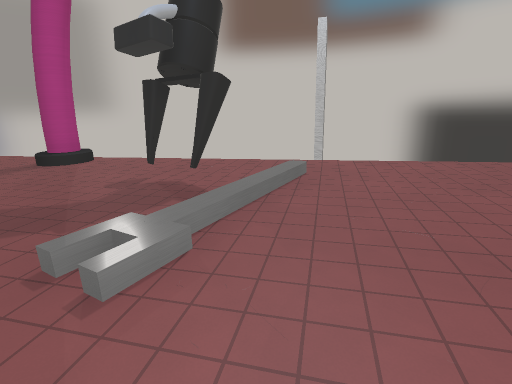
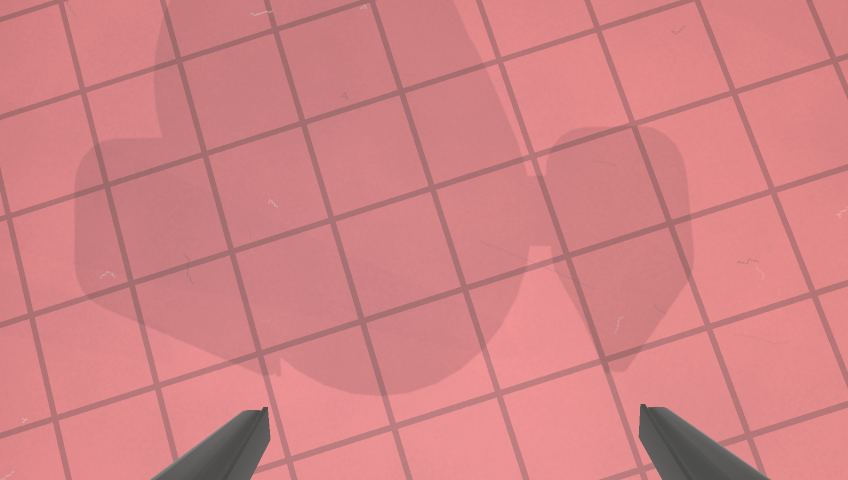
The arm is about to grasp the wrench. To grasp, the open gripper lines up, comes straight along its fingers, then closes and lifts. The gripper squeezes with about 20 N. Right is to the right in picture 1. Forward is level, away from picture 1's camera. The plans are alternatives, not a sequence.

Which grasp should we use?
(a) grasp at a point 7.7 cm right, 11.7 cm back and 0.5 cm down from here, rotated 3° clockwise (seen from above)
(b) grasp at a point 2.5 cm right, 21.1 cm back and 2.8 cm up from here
(a)

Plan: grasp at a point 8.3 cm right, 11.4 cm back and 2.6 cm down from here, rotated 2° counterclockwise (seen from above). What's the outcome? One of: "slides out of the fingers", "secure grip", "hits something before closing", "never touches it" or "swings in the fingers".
hits something before closing

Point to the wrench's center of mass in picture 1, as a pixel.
[229, 197]
